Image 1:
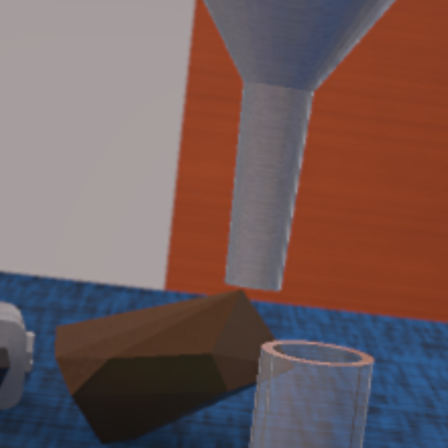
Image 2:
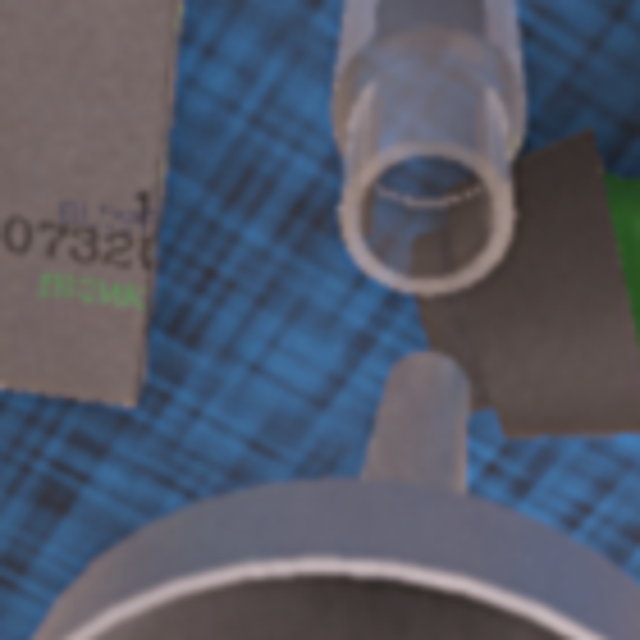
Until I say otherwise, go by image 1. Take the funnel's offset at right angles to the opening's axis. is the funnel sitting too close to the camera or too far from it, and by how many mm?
too close to the camera, 8.9 mm
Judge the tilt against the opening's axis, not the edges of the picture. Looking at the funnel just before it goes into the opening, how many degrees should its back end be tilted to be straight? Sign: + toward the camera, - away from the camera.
+5°
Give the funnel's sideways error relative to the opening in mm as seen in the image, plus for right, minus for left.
-11.7 mm
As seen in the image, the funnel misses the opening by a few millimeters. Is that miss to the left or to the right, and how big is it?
To the left, 11.7 mm
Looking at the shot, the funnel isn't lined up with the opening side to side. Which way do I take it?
Right
